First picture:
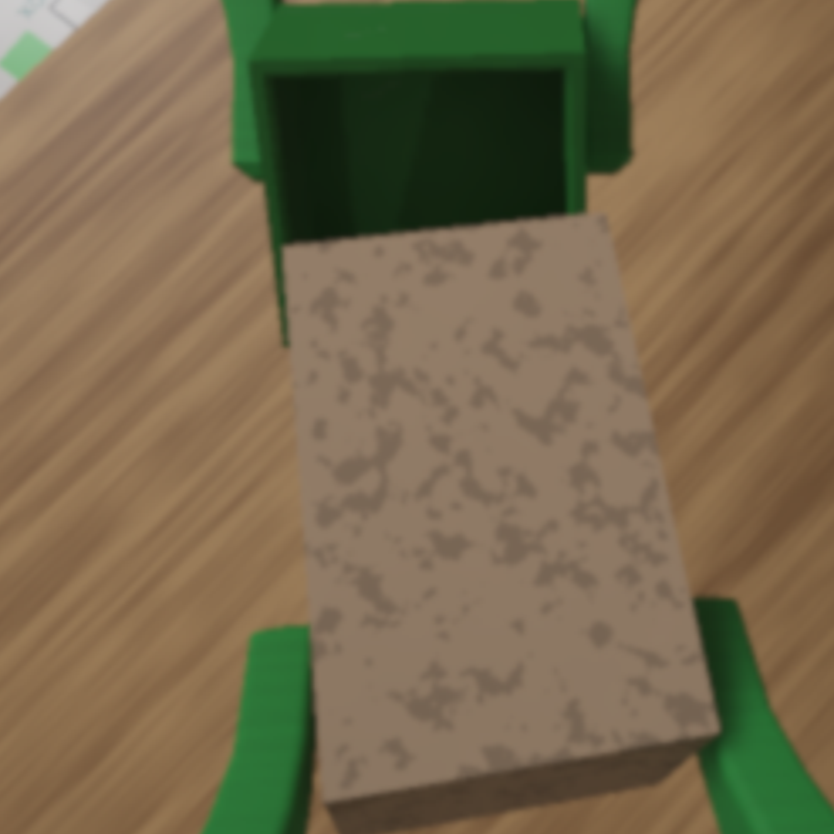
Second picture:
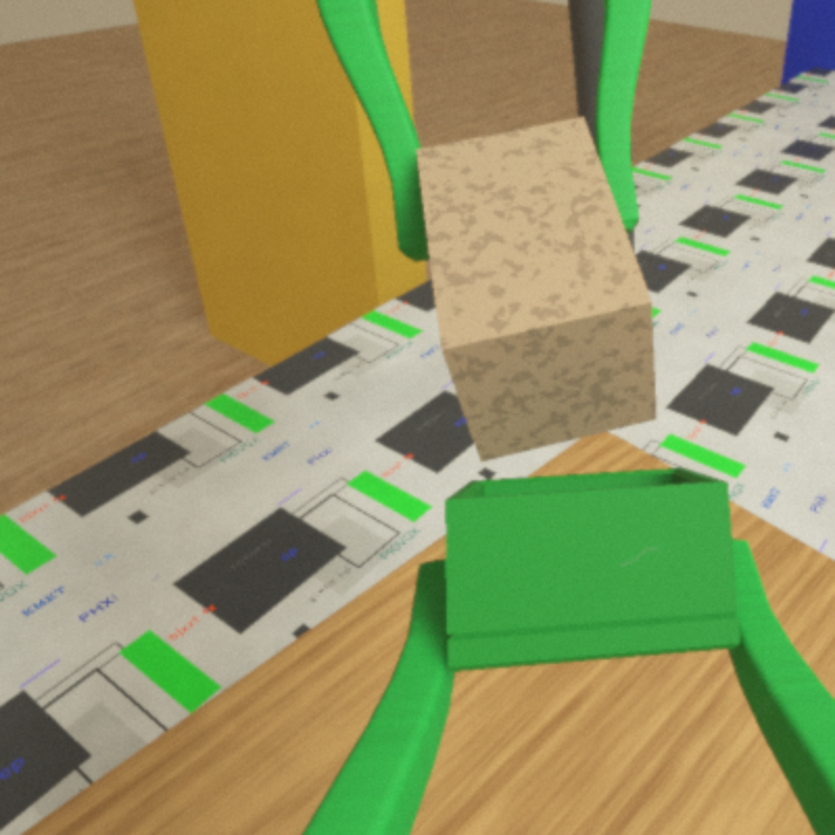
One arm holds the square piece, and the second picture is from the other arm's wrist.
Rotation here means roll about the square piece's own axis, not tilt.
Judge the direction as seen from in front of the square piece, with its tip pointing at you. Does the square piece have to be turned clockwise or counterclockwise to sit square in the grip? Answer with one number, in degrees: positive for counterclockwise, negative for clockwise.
-2
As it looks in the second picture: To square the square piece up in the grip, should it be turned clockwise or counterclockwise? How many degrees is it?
2 degrees clockwise
